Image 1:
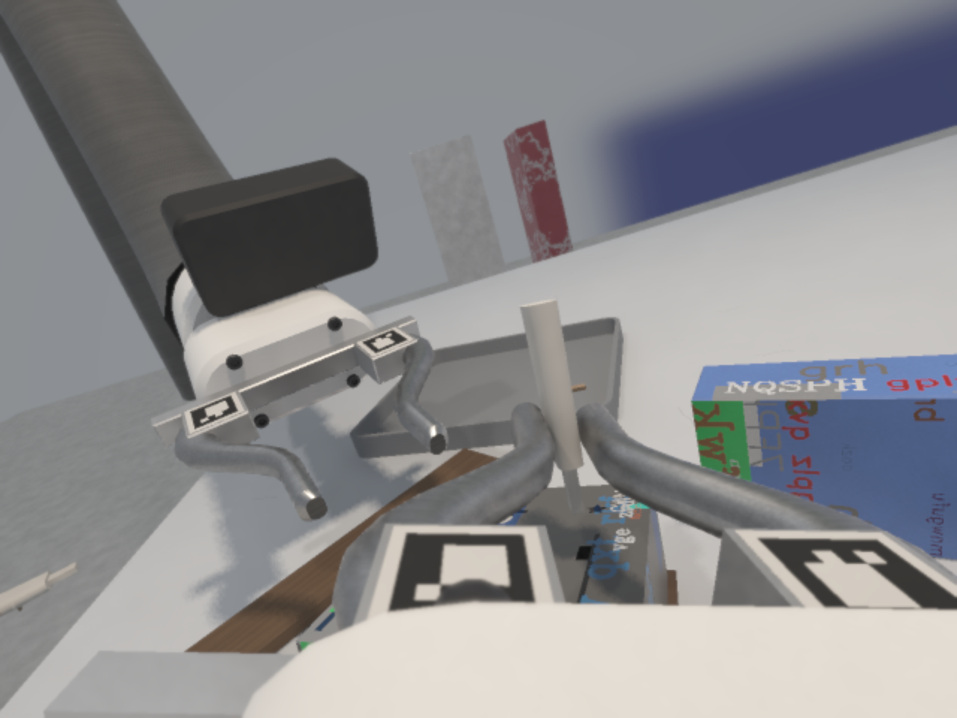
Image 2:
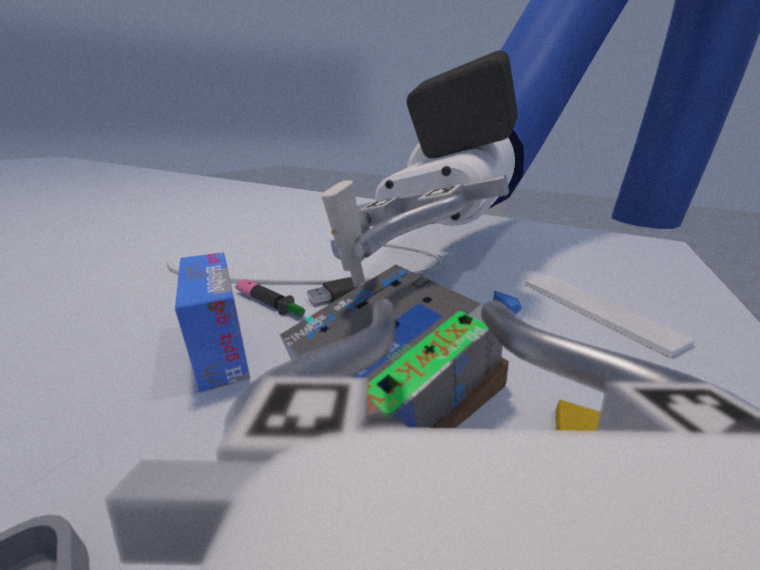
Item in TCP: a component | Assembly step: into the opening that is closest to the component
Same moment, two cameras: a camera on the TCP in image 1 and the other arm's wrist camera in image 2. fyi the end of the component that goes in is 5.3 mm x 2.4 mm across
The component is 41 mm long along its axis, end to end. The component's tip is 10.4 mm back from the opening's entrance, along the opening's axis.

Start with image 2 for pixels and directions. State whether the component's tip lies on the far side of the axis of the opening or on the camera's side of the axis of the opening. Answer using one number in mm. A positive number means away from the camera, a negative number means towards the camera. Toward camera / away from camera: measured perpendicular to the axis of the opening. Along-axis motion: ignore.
+1.2
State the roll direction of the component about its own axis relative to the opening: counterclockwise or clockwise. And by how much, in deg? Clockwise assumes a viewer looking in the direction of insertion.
Counterclockwise, 20°
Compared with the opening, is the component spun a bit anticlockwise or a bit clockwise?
anticlockwise
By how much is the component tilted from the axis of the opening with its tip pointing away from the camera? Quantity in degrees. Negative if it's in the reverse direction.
0
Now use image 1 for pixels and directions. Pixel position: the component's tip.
(576, 508)
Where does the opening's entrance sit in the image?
(583, 552)
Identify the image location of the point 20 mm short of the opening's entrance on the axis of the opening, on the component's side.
(566, 460)
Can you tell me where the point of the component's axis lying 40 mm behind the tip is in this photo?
(538, 310)
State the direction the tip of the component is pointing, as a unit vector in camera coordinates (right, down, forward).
[0.21, 0.97, 0.14]
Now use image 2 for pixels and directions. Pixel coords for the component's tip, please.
(359, 283)
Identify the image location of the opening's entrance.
(362, 304)
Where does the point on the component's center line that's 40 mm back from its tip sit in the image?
(338, 191)
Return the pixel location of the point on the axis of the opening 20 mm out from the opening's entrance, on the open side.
(353, 266)
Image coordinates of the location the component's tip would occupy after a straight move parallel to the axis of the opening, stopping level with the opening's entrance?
(364, 302)
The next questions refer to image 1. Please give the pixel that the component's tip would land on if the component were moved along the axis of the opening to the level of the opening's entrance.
(585, 556)
